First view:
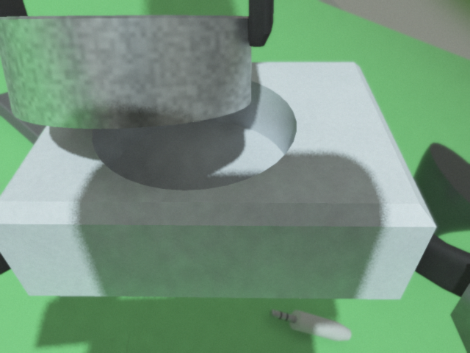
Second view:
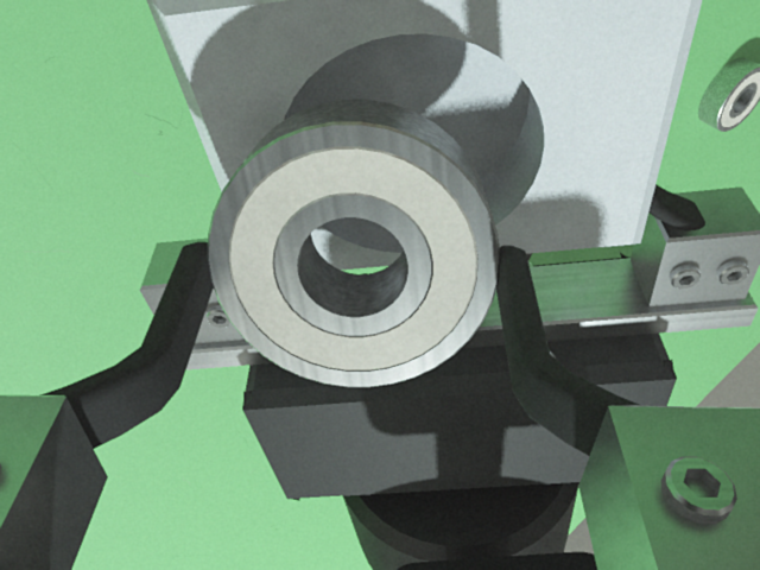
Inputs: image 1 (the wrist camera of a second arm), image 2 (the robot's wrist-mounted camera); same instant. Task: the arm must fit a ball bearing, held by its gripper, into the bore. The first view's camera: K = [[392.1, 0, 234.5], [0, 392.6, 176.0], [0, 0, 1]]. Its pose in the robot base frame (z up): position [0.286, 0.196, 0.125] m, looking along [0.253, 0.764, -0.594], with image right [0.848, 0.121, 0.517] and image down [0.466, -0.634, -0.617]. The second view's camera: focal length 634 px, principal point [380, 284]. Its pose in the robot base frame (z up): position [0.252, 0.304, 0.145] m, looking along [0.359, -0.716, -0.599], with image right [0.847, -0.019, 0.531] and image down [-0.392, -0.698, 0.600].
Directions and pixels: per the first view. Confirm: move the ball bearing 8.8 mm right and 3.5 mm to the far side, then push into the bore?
Not yet. Tilt the ball bearing's back end 4.1 deg left and 19.9 deg to the near side, pivoting on its leading end. Then make that move, and guide it straight in.
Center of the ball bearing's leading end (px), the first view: [139, 100]
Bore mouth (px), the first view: [195, 120]
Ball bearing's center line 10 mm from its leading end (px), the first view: [132, 32]
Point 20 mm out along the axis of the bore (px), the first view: [185, 3]
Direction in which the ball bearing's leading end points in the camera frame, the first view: [0.01, 0.93, 0.36]
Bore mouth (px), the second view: [411, 160]
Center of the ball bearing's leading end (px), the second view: [359, 230]
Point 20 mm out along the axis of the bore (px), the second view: [418, 266]
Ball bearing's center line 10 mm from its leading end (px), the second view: [353, 262]
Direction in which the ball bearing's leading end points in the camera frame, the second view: [0.04, -0.46, 0.89]
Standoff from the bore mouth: 7.2 mm
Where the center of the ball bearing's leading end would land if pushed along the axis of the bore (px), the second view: [360, 195]
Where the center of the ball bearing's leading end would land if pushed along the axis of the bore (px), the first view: [146, 138]
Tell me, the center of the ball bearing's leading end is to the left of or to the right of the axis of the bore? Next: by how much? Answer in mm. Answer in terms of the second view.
7.2 mm left
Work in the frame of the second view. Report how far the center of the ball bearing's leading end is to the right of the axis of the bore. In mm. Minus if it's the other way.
-7.2
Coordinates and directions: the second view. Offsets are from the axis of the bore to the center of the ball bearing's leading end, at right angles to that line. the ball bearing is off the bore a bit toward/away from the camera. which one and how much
away, 6.0 mm
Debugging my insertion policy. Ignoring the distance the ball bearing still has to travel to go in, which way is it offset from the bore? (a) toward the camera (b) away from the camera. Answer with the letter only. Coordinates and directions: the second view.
b
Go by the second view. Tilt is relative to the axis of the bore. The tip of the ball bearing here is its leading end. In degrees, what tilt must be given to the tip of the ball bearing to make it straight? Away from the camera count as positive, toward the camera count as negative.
-20.2°
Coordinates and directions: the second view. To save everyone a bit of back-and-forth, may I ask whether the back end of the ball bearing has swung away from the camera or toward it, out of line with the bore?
Toward
